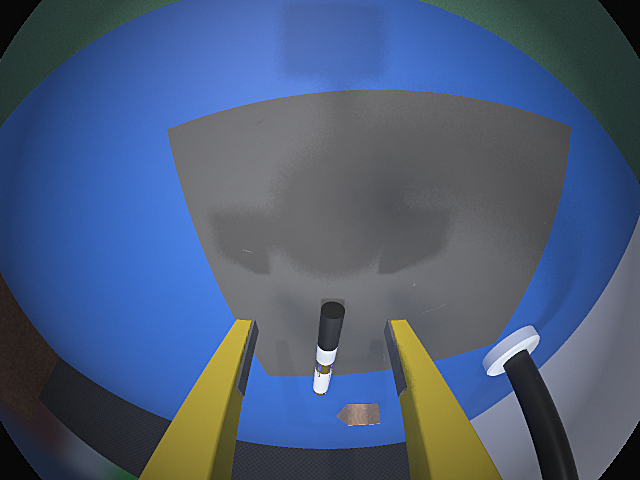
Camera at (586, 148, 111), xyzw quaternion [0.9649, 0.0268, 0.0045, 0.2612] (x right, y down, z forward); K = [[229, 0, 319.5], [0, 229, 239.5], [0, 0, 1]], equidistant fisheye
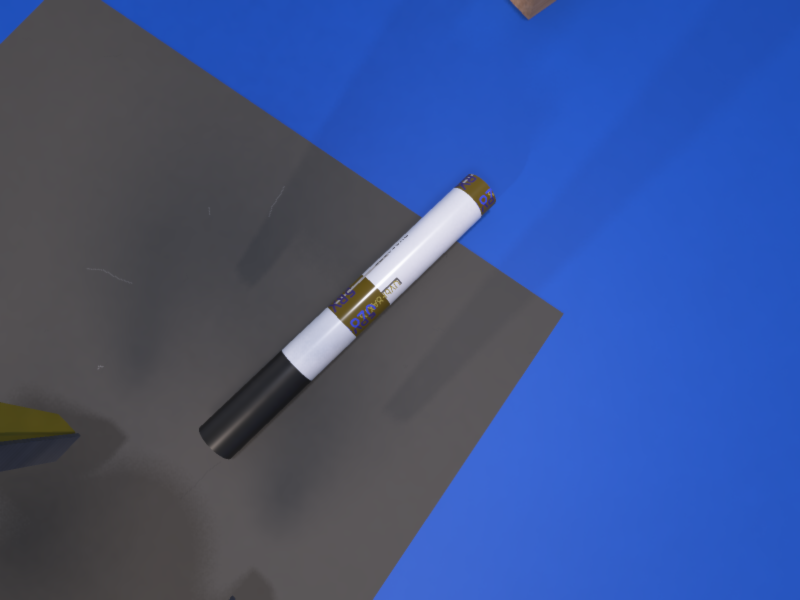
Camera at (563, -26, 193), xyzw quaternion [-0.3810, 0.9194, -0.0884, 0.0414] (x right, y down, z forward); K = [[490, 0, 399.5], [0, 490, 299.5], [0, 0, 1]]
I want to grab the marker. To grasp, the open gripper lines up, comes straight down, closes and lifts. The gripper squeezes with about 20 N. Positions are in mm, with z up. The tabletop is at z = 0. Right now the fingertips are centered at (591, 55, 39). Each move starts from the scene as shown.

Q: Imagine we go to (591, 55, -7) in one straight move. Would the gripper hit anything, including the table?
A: Yes

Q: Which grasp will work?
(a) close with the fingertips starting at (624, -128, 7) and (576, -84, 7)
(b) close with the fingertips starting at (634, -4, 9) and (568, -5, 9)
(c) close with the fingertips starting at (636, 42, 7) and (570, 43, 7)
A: (b)

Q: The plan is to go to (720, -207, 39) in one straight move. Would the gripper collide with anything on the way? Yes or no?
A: No

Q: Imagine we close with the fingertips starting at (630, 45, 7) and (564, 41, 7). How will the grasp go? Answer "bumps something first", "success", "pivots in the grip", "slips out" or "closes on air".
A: closes on air

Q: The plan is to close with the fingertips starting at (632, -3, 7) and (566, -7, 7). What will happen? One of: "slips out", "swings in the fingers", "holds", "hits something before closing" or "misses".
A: holds

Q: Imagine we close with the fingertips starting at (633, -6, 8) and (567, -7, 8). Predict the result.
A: It's held firmly, and lifts cleanly.
